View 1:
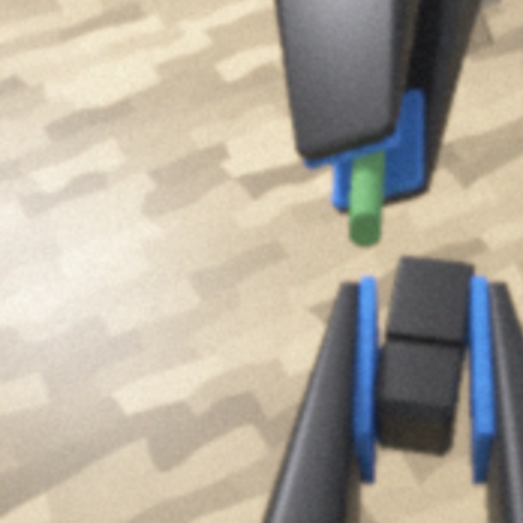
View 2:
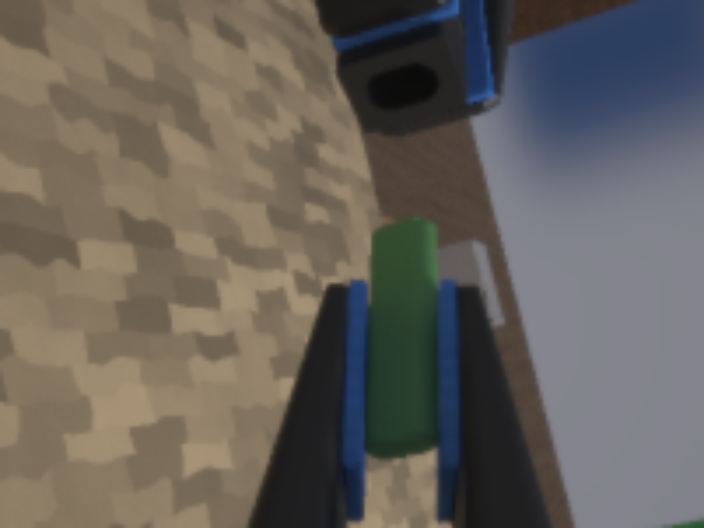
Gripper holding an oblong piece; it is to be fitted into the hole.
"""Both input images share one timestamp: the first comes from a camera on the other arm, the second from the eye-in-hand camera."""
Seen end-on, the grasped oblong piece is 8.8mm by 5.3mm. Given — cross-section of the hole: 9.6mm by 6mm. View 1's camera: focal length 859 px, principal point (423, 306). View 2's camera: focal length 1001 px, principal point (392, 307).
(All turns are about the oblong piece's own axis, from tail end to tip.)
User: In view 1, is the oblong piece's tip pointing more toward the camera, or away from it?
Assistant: Toward
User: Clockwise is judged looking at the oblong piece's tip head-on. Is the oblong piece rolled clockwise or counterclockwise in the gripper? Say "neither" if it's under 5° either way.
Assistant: Clockwise
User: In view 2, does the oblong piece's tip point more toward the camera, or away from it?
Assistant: Away
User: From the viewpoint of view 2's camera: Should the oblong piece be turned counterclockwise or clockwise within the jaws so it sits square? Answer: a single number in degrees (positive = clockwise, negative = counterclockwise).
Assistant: +27
